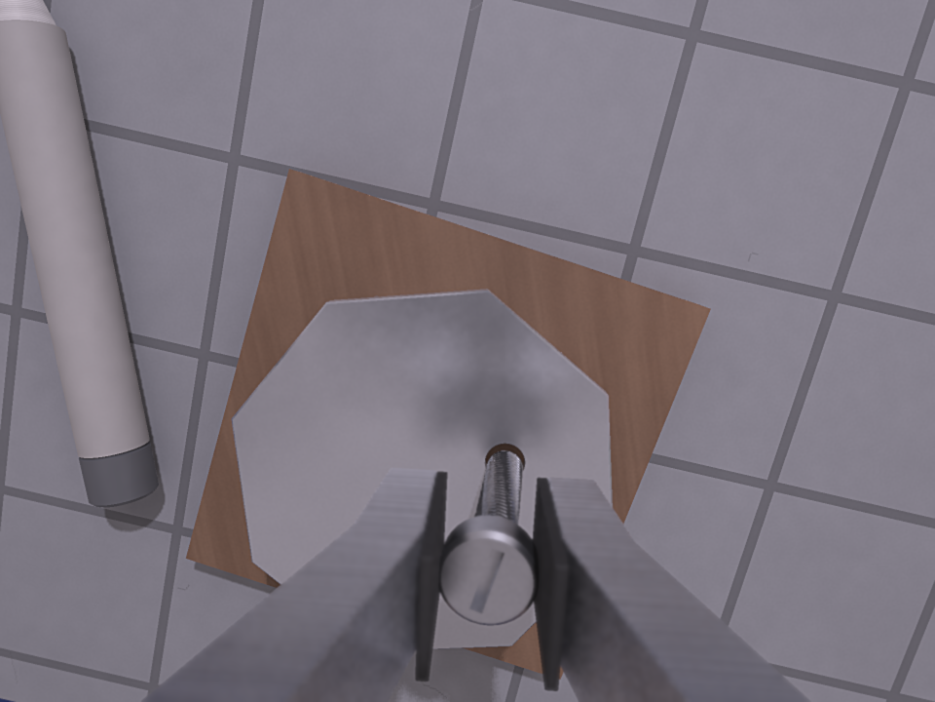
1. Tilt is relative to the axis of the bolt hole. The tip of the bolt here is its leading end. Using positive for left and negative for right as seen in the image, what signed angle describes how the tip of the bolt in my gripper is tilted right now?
-5°
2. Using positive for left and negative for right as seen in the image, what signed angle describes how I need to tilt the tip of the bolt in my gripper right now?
5°
